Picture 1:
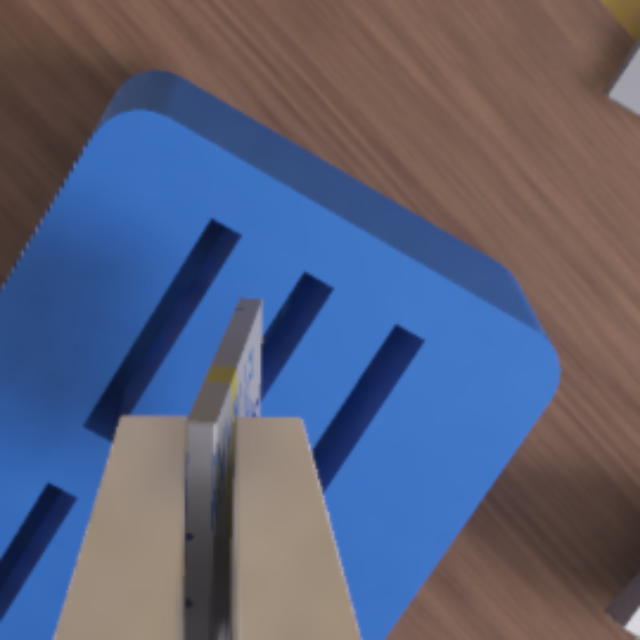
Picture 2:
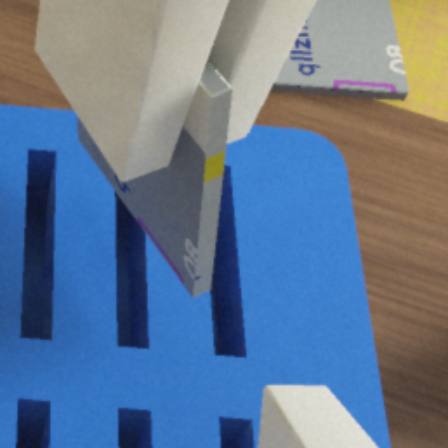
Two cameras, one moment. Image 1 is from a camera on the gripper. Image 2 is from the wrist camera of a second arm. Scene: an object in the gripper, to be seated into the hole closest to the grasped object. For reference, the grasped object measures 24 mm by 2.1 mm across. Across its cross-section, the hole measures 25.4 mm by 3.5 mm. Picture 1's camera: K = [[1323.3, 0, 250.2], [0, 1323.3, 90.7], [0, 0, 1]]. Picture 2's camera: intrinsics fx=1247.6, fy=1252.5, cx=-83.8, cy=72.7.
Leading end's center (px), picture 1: (247, 423)
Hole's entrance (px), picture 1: (252, 383)
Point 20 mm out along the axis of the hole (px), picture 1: (251, 484)
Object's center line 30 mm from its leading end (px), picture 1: (201, 576)
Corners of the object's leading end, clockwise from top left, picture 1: (240, 297), (262, 298), (255, 547), (233, 545)
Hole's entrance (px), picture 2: (130, 247)
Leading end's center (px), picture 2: (140, 211)
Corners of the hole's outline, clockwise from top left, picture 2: (114, 155), (143, 158), (149, 349), (117, 346)
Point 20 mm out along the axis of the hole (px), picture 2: (160, 143)
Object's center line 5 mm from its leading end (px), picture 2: (141, 184)
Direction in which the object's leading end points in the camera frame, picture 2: [0.11, 0.66, 0.74]
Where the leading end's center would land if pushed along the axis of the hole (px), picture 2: (129, 250)
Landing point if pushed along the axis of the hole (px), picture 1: (248, 386)
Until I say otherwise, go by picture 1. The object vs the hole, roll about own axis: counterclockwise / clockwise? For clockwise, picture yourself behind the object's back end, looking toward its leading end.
Counterclockwise
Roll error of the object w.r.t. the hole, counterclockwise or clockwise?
Counterclockwise
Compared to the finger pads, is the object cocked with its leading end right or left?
Right
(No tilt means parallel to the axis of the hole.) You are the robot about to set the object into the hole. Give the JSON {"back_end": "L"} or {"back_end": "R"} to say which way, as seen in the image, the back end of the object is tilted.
{"back_end": "L"}
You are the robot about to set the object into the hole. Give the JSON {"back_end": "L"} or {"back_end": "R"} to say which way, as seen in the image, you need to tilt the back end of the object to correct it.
{"back_end": "R"}
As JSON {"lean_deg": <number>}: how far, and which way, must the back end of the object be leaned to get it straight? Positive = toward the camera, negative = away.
{"lean_deg": -5}
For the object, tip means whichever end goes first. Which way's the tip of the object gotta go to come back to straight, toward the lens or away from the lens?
Toward
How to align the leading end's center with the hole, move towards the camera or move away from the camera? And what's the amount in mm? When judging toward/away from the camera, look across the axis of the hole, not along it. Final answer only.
Towards, 0.3 mm
